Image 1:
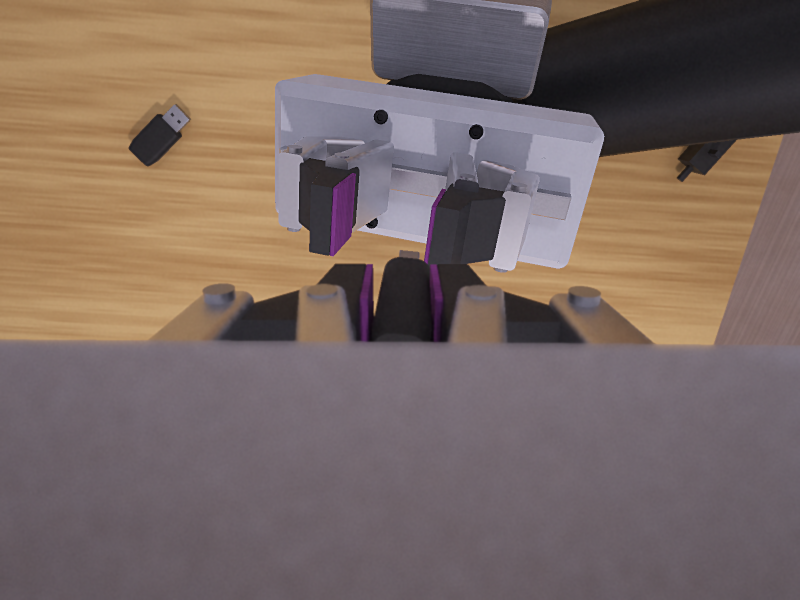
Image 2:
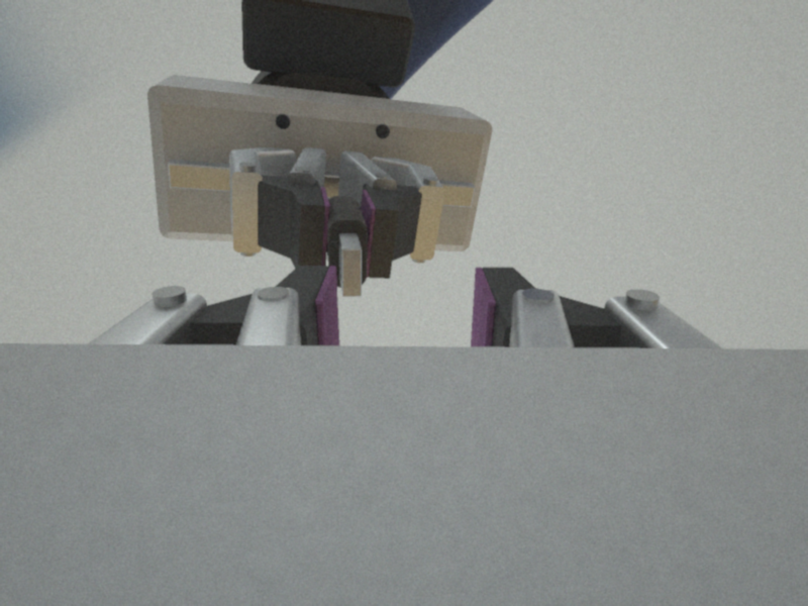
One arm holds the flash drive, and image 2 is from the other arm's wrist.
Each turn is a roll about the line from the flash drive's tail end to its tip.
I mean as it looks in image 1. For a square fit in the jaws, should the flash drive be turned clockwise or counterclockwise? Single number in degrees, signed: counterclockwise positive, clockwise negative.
+5
